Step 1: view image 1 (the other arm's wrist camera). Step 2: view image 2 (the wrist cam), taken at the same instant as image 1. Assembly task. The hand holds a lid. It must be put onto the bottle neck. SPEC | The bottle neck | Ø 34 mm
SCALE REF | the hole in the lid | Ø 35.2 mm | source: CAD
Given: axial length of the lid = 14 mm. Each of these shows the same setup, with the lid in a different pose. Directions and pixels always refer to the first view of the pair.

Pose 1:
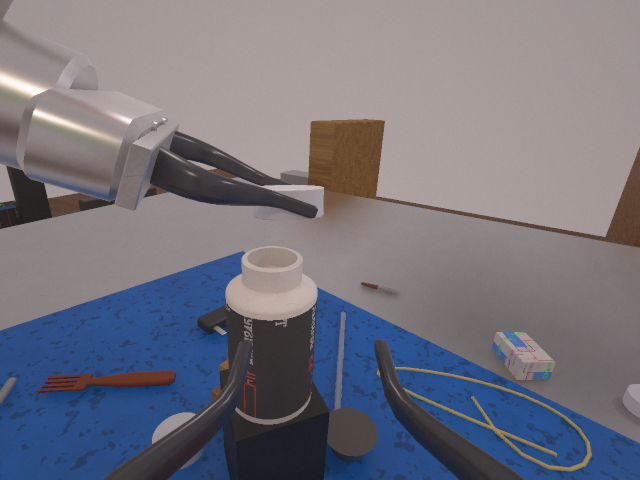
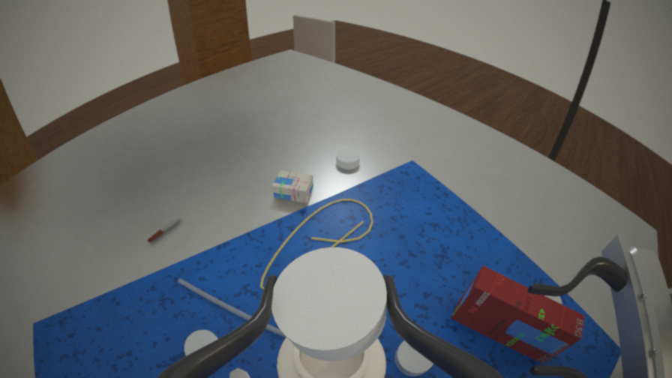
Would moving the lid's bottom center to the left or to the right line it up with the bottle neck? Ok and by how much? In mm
left, 8.0 mm
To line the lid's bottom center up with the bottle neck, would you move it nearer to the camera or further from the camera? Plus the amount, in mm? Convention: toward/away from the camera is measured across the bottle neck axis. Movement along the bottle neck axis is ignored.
nearer, 0.9 mm
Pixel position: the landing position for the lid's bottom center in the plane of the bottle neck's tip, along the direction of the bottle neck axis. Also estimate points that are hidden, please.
x=286, y=256
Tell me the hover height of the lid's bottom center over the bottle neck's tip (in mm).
25.1 mm

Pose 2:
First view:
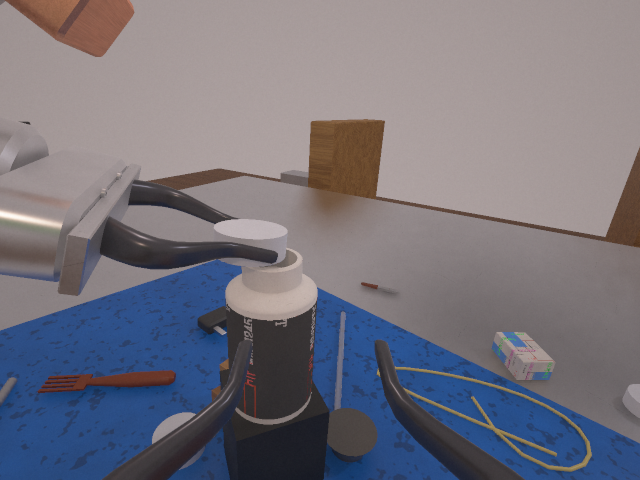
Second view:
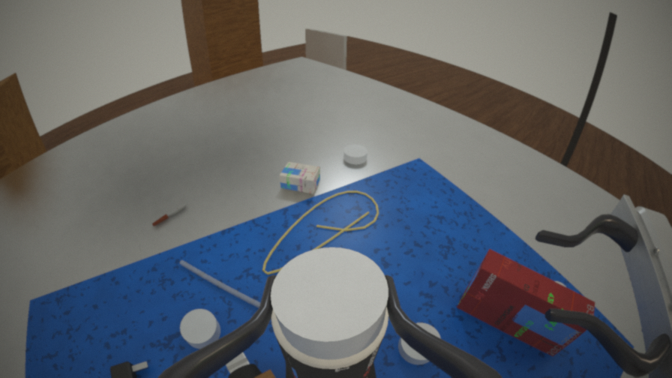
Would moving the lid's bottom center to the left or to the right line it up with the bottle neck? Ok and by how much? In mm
right, 12.3 mm
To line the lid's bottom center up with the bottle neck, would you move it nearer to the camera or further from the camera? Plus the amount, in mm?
further, 2.8 mm
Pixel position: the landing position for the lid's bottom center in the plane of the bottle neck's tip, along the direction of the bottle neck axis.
x=250, y=259
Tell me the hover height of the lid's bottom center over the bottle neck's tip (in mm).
3.7 mm

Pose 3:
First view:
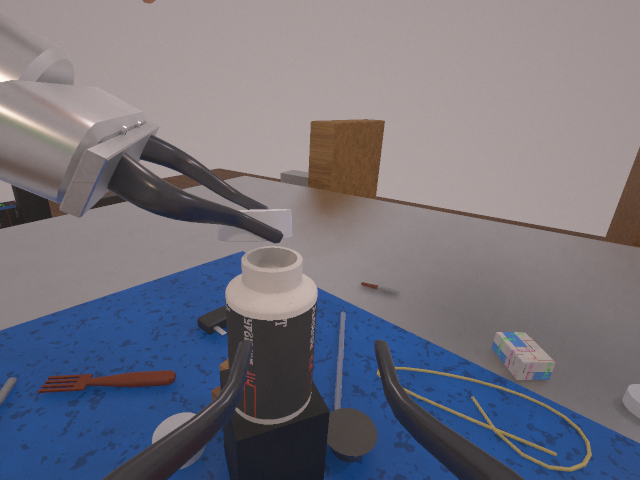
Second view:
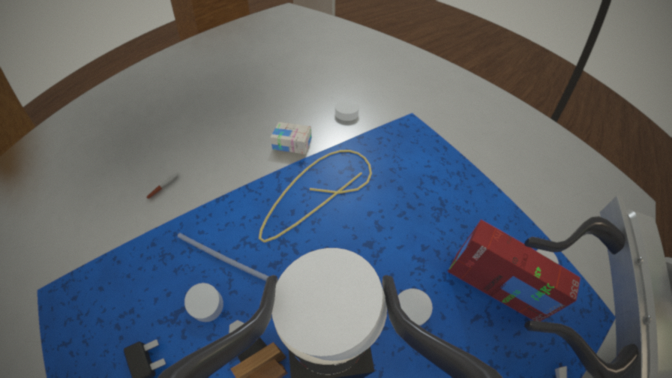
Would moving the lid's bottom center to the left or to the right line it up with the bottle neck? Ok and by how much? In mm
right, 9.0 mm
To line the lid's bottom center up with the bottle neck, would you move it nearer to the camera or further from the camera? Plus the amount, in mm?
further, 4.7 mm
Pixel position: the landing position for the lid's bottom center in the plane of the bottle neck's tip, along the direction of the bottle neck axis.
x=256, y=261
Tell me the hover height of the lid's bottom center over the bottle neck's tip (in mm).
13.7 mm

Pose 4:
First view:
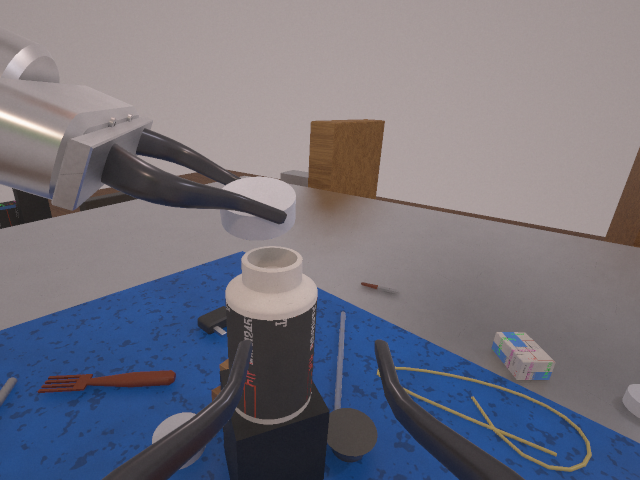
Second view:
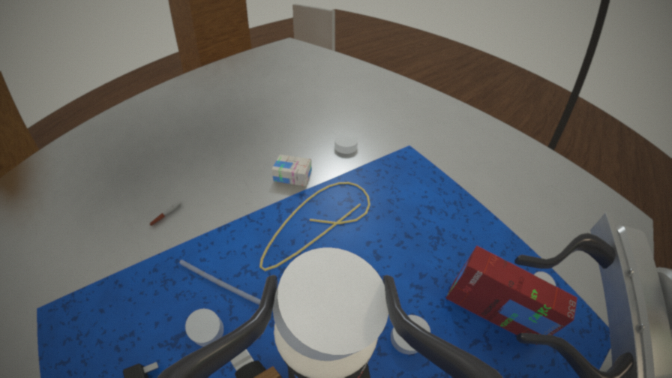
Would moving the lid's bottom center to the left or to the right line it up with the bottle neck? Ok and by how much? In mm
right, 7.4 mm
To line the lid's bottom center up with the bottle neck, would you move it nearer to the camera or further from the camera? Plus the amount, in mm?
further, 1.2 mm
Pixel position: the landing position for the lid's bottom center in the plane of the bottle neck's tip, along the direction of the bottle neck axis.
x=259, y=258
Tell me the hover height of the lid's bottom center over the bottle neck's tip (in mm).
23.3 mm

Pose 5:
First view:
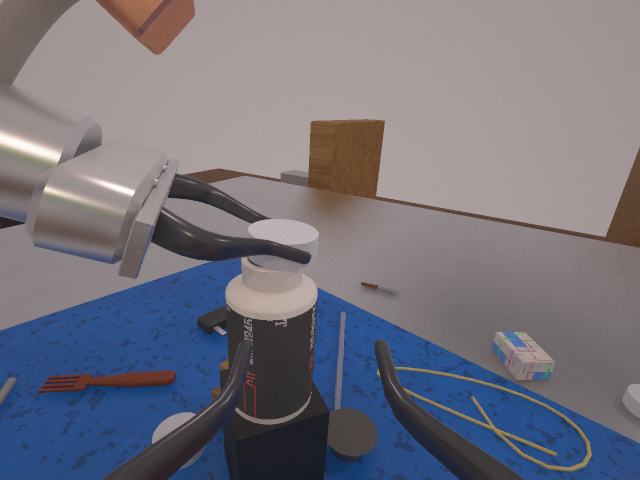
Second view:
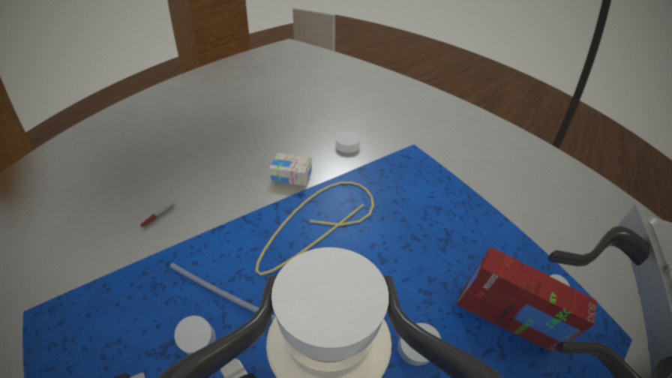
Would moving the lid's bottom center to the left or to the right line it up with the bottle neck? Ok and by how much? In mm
left, 5.3 mm
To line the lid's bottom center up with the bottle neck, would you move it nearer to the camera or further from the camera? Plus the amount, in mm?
nearer, 0.7 mm
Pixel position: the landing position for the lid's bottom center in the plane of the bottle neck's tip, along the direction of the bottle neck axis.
x=281, y=257
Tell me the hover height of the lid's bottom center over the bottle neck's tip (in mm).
1.5 mm
